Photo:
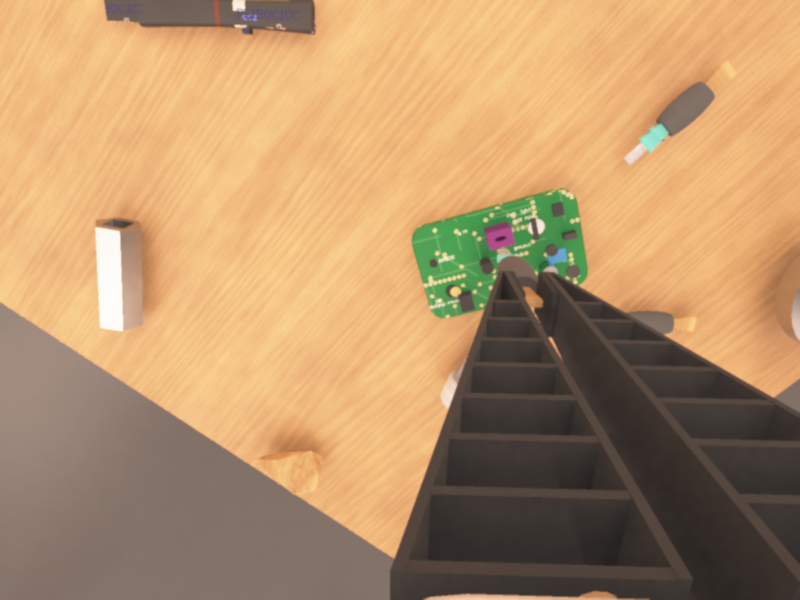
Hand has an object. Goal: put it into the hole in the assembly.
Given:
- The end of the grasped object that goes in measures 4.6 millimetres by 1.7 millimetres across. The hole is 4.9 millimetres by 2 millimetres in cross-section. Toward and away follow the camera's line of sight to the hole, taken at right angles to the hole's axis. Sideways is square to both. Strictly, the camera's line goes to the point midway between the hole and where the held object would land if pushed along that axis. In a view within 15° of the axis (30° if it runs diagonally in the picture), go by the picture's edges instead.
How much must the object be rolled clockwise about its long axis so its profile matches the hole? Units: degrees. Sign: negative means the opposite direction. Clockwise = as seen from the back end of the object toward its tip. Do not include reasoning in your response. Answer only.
-17
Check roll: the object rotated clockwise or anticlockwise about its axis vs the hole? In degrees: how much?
clockwise, 17°
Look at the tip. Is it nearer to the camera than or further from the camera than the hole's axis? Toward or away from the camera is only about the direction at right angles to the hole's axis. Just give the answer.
nearer
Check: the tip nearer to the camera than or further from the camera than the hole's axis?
nearer
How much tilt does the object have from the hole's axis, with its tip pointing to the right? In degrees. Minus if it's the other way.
0
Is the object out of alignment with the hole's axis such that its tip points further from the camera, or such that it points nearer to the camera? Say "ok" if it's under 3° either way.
ok
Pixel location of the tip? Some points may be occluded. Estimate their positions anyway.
(502, 250)
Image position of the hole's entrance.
(500, 238)
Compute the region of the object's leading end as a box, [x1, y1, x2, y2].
[496, 248, 508, 252]
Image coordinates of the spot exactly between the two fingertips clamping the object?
(523, 291)
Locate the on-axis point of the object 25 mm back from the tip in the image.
(514, 273)
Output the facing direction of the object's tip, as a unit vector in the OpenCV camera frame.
[0.02, -0.39, 0.92]
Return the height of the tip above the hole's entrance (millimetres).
27.1 mm
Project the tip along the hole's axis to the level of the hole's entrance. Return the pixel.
(492, 231)
